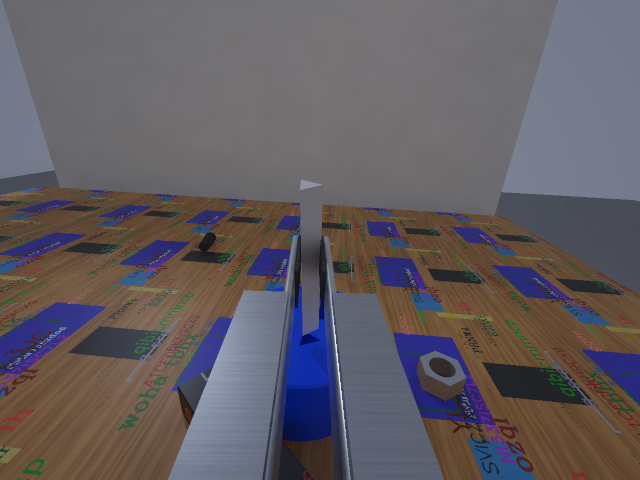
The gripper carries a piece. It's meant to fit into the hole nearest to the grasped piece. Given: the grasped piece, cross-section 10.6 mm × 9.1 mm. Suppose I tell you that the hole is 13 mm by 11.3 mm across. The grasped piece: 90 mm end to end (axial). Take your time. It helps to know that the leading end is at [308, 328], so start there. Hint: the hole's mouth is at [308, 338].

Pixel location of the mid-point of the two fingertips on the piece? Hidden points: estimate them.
[310, 250]
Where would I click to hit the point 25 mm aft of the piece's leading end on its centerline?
[308, 298]
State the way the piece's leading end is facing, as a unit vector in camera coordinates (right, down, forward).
[-0.02, 0.82, 0.57]
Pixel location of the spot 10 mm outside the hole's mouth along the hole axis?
[308, 324]
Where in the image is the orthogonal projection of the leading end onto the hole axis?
[308, 327]
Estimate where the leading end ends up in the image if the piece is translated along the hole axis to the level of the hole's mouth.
[307, 339]
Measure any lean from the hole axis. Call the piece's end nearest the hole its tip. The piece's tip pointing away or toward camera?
away
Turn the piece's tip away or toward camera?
toward
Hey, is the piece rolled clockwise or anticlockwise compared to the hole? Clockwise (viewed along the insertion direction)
Anticlockwise
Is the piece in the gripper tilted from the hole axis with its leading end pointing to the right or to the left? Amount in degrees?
1.4 deg right
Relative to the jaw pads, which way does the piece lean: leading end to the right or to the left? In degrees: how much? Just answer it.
1.5 deg right
